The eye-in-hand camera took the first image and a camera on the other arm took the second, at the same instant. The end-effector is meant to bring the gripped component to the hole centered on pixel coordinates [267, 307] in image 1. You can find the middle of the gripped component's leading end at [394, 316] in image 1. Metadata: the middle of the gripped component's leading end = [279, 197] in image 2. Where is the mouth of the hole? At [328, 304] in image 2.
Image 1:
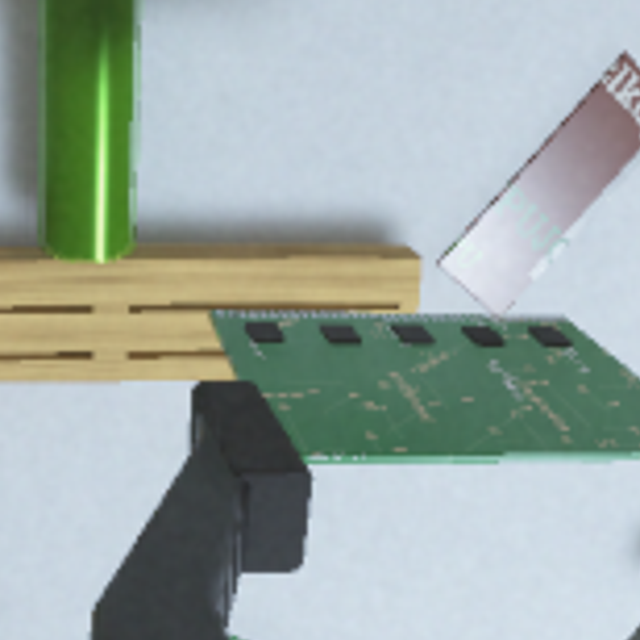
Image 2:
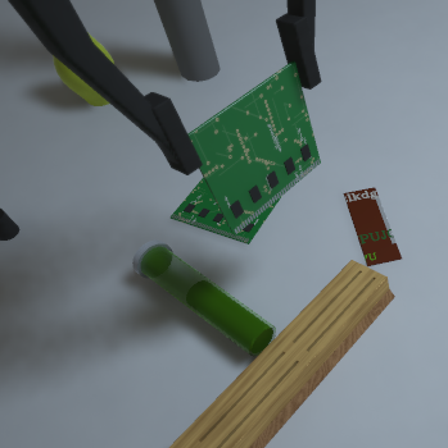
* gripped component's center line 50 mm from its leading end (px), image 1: [483, 418]
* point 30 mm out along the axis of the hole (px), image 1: [293, 342]
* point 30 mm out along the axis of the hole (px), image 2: [319, 277]
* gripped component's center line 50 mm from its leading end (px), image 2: [252, 122]
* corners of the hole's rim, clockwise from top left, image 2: [359, 271], [361, 272], [295, 342], [293, 340]
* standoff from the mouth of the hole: 83 mm
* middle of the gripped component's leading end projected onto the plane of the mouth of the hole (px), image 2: [312, 285]
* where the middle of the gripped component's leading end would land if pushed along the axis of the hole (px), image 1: [296, 224]
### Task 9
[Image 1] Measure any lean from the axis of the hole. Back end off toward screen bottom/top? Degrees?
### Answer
Toward screen bottom, 1.6°
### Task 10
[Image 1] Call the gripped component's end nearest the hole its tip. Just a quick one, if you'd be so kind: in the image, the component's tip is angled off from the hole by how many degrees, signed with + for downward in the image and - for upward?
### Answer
-1.6°
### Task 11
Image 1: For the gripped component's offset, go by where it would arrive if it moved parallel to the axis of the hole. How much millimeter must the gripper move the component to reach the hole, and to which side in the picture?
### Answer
6 mm to the left
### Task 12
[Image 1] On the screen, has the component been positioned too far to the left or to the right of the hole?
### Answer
It has been positioned too far to the right.
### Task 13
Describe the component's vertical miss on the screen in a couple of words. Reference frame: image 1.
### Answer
Too far up
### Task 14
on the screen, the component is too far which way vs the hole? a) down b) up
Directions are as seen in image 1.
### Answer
b
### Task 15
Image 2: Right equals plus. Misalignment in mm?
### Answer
-7 mm
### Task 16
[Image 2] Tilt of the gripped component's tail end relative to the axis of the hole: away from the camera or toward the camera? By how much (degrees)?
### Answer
toward, 1.9°
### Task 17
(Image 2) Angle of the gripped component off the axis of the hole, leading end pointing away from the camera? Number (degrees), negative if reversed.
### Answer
1.9
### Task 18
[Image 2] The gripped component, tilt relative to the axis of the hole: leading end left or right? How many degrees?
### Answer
left, 0.1°
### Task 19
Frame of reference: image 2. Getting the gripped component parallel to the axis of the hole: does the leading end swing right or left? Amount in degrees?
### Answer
right, 0.1°
